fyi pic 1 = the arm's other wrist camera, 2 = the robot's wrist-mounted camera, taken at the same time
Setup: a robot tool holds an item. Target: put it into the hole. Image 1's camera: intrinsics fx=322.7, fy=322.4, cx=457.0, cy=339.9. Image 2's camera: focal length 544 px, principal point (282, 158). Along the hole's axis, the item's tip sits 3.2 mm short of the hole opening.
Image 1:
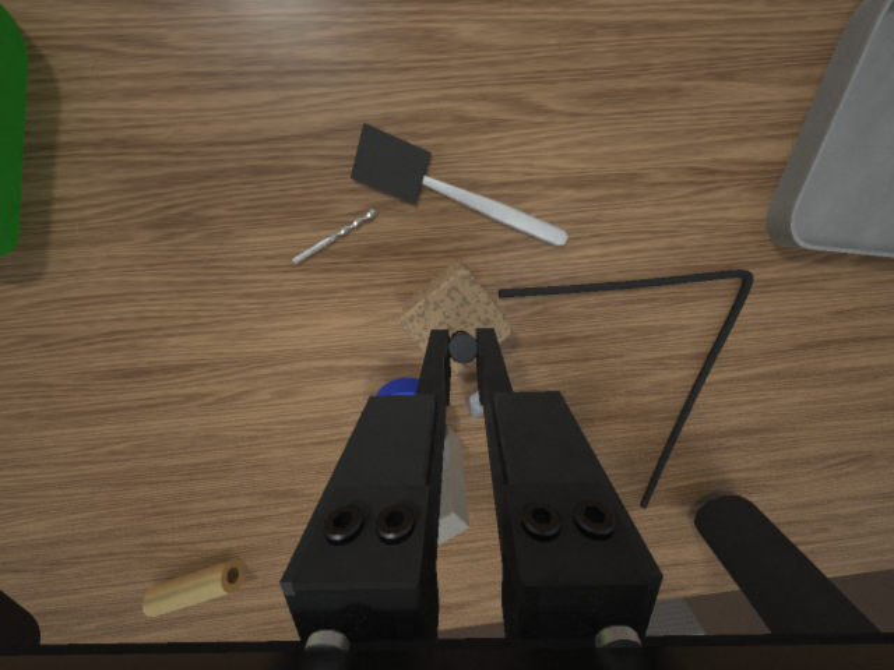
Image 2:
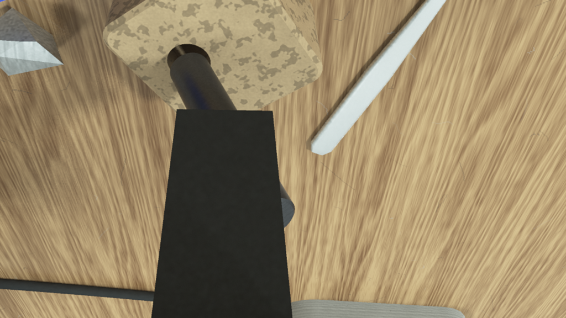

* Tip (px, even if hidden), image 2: (189, 69)
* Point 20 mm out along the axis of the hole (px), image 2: (184, 104)
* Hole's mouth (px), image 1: (460, 340)
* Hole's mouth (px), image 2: (189, 61)
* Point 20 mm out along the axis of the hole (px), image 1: (463, 354)
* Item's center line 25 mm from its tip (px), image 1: (462, 344)
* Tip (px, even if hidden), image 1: (461, 342)
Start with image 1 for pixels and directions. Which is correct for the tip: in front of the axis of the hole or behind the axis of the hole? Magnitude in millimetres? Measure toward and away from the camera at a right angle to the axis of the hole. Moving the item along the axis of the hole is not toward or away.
0.2 mm in front
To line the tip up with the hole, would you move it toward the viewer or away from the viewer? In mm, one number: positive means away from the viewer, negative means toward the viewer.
+0.2
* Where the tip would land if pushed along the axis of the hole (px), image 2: (189, 63)
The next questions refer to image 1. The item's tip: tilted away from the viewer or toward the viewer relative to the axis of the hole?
Away
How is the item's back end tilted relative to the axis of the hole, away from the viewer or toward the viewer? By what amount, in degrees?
21° toward
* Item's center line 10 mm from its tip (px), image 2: (199, 87)
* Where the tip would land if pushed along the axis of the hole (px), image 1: (461, 340)
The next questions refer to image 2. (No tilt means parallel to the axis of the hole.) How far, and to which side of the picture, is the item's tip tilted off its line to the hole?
20° to the left
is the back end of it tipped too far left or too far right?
right
